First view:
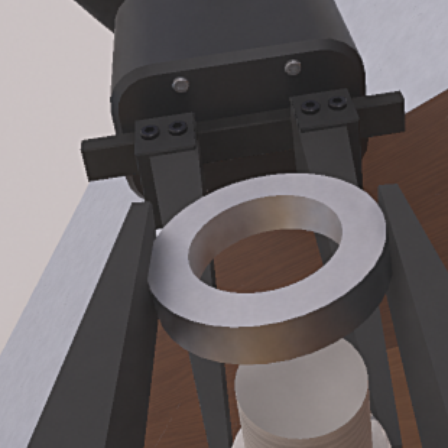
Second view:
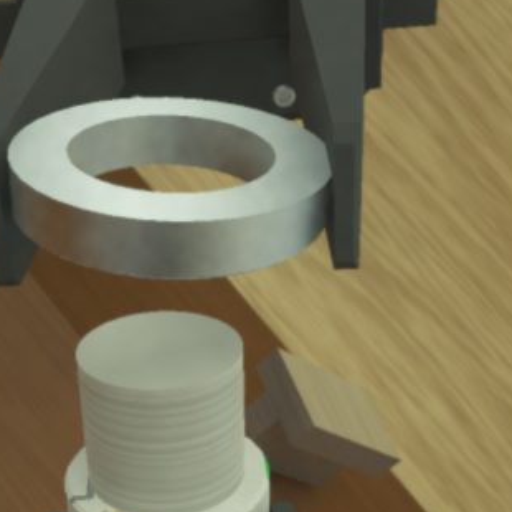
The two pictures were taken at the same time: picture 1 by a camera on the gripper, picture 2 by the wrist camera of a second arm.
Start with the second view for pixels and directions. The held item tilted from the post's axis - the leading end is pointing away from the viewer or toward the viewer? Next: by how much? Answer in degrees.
Away, 6 degrees
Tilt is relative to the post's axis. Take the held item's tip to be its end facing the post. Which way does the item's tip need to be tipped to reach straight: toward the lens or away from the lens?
Toward the lens, by 6°.
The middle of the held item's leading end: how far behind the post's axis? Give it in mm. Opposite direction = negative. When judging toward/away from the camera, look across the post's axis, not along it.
-2.5
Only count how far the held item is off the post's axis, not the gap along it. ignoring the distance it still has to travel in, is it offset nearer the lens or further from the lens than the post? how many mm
nearer the lens, 2.5 mm
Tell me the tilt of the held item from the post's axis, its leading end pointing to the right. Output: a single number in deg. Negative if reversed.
-5
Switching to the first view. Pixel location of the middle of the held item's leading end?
(272, 275)
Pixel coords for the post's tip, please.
(300, 379)
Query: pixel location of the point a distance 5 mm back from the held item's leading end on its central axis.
(266, 249)
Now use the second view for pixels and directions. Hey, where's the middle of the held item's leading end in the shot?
(169, 203)
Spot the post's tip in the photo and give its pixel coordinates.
(159, 347)
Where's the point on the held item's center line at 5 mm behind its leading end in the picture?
(170, 164)
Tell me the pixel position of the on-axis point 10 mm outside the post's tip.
(155, 278)
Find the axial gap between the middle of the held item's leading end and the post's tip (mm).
20.7 mm
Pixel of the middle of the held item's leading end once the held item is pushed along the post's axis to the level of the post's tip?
(177, 355)
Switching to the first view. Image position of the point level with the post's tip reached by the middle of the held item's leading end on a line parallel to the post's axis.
(285, 369)
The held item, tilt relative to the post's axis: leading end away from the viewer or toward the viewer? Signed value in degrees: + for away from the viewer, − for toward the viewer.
-6
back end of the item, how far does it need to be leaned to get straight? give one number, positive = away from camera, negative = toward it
-6°
